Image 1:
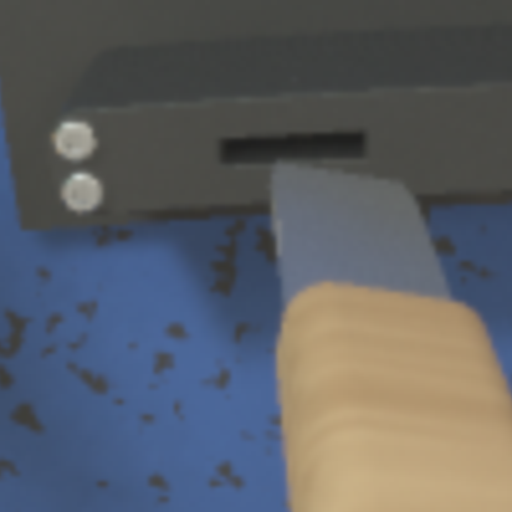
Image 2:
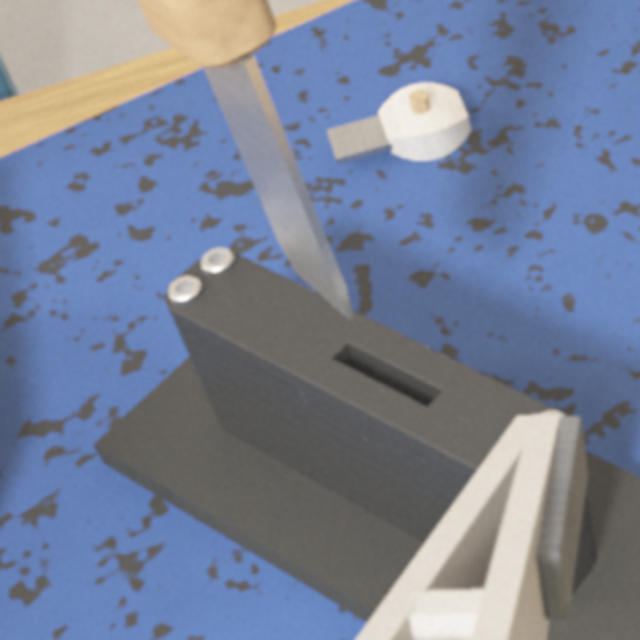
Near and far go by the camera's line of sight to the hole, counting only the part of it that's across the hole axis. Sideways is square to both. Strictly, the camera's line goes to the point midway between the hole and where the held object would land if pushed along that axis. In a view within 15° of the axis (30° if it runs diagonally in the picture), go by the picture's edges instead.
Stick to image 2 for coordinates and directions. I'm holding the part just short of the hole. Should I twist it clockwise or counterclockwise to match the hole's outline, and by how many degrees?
Counterclockwise, 15 degrees.
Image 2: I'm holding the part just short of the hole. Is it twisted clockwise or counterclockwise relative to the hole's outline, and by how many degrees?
Clockwise, 15 degrees.
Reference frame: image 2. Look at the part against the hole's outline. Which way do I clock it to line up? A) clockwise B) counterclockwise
B
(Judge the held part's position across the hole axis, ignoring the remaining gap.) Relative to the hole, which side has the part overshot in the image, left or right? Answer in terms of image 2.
Left
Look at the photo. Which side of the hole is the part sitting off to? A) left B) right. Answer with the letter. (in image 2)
A
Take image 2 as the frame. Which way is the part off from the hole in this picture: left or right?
left
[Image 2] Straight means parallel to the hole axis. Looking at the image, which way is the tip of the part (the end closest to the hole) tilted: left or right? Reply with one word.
right
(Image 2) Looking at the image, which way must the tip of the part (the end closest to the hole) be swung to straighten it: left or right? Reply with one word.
left
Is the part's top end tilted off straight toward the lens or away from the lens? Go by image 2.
Away from the lens, 4 degrees.
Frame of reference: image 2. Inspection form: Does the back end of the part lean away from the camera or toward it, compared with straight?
The back end leans 4° away from the camera.
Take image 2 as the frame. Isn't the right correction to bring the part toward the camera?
Yes
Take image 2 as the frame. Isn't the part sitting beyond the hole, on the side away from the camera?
Yes
